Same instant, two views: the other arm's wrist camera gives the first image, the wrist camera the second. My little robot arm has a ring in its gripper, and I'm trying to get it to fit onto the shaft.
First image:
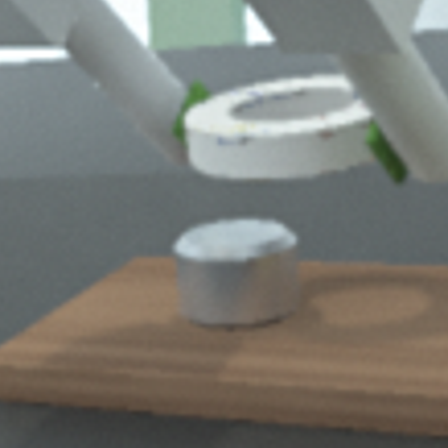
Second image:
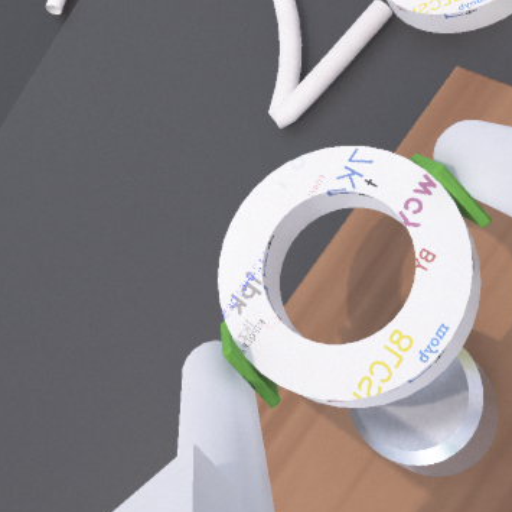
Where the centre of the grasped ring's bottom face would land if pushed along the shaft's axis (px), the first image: [301, 216]
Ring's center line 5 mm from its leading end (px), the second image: [342, 270]
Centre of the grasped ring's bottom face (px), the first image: [298, 146]

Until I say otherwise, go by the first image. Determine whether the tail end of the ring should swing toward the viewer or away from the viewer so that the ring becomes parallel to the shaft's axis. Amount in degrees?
4 degrees away

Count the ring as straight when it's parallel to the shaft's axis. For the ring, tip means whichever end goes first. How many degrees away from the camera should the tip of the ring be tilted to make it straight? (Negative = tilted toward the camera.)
-4°
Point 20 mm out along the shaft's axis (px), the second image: [373, 361]
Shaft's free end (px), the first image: [234, 233]
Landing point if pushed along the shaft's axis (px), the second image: [375, 303]

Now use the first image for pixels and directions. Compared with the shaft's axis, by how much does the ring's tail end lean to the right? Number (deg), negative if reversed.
-3
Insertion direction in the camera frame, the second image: [0.51, 0.48, 0.72]
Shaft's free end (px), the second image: [408, 389]

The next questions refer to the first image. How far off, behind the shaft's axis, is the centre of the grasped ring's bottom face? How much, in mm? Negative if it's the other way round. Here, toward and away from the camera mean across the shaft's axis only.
10.3

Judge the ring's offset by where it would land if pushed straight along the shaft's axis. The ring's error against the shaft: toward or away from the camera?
Away
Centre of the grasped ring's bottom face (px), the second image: [350, 278]
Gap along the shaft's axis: 14.8 mm
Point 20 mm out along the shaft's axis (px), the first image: [228, 135]

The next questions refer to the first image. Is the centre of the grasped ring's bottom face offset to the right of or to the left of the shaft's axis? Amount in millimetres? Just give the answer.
14.1 mm right
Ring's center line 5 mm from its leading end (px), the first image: [295, 122]

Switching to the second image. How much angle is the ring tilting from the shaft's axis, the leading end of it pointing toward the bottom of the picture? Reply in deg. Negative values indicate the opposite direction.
-4

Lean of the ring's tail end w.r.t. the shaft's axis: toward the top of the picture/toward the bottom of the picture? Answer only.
Down

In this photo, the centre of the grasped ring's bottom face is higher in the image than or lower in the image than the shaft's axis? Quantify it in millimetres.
17.1 mm higher
